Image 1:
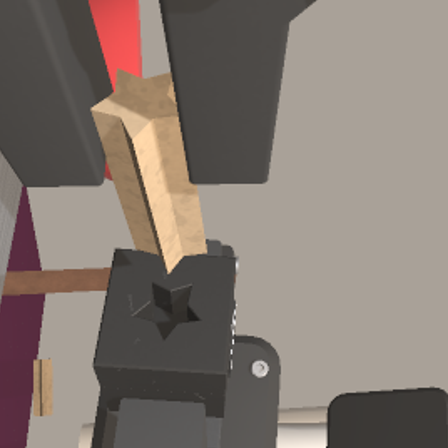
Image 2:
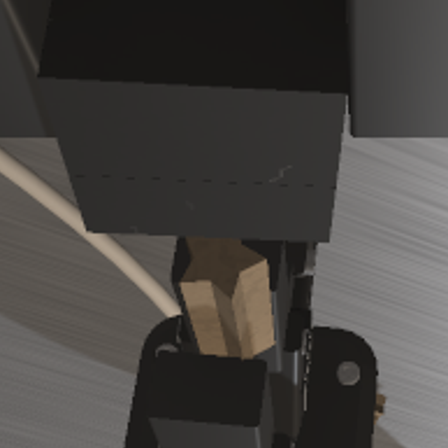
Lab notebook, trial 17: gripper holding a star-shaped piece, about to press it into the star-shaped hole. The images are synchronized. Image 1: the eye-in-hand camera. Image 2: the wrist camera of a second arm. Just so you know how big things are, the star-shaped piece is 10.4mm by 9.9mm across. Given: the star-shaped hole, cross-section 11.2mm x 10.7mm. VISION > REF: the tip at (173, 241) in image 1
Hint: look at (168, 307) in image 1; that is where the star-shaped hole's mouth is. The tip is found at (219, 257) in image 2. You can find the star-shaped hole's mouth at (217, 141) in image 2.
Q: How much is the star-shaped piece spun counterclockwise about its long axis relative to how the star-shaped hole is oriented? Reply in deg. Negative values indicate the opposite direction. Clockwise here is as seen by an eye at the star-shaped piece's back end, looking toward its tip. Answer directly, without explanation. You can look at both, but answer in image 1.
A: 0

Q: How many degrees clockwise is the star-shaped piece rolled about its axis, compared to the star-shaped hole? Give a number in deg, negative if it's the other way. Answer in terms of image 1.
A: 0

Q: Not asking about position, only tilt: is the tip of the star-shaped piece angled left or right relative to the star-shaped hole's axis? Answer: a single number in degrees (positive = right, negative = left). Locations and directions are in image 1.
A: 4
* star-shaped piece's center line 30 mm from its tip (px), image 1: (142, 110)
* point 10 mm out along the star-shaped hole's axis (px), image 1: (165, 280)
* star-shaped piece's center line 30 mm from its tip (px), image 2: (236, 339)
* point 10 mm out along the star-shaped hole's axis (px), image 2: (221, 192)
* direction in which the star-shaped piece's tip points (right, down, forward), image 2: [0.05, -0.42, -0.91]
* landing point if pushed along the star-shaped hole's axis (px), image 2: (211, 156)
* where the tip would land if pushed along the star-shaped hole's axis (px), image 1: (178, 306)

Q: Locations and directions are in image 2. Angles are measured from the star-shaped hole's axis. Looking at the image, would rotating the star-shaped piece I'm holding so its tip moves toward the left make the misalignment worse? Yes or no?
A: Yes

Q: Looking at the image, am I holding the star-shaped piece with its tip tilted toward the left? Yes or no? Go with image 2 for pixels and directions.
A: Yes
